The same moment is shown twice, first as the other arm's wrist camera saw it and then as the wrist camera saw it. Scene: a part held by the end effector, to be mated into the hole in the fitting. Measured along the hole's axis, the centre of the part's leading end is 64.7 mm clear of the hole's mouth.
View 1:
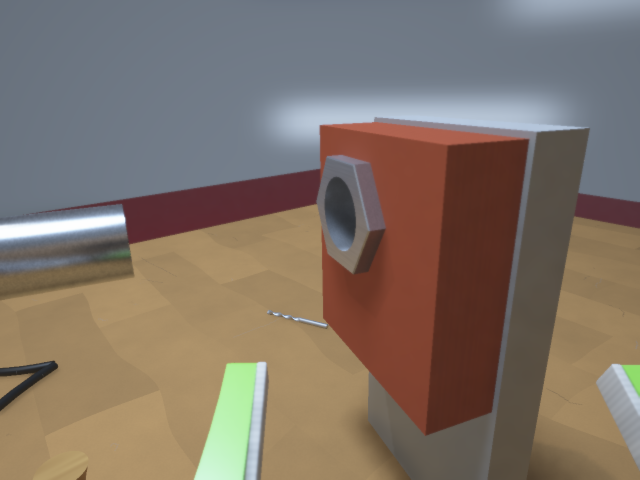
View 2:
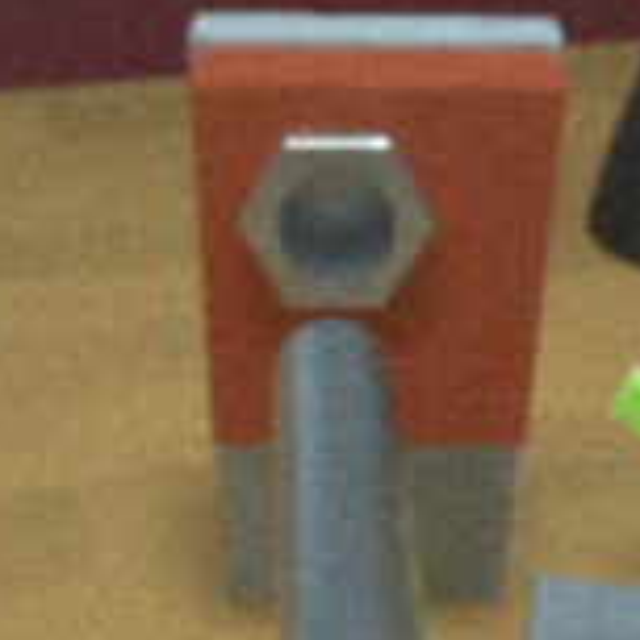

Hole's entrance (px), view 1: [339, 214]
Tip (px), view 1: [128, 241]
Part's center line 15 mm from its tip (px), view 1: [67, 249]
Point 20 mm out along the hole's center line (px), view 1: [281, 221]
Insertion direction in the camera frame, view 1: [0.93, -0.14, 0.35]
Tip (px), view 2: [333, 375]
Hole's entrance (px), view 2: [336, 229]
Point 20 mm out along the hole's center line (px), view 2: [335, 269]
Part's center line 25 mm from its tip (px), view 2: [338, 448]
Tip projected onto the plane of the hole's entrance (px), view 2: [336, 228]
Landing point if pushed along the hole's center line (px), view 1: [339, 213]
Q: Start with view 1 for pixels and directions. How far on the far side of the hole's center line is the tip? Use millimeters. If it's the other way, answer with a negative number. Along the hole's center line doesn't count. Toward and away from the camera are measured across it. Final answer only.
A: 0
